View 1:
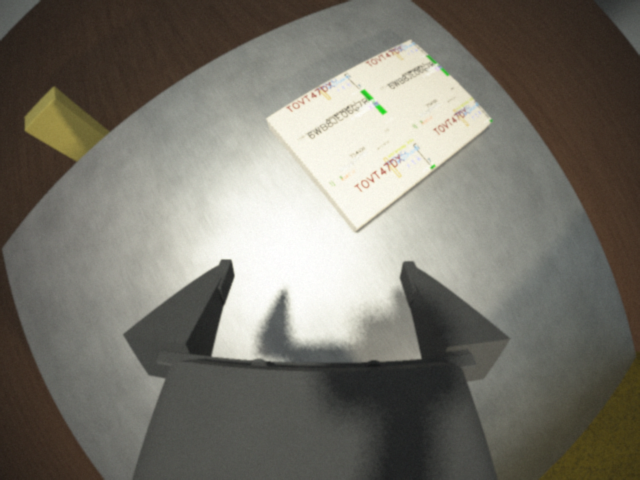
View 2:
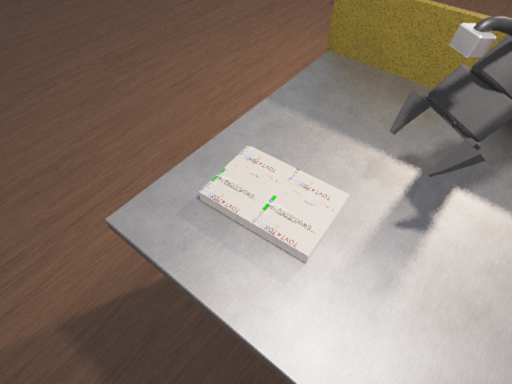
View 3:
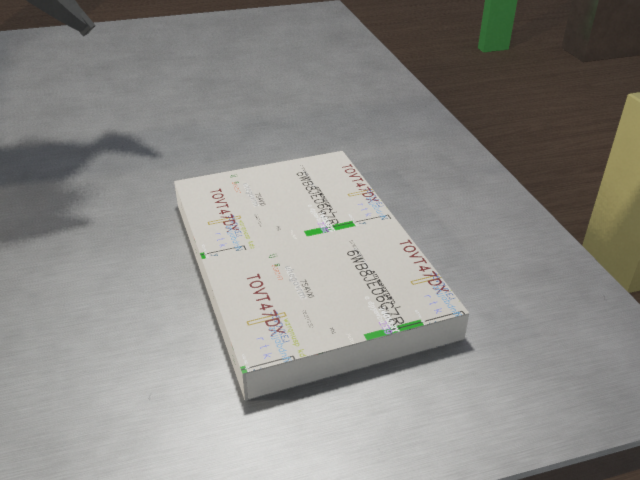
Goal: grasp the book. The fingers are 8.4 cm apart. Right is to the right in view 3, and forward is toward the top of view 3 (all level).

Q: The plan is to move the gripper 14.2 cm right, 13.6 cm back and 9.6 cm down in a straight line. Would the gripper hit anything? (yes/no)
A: no
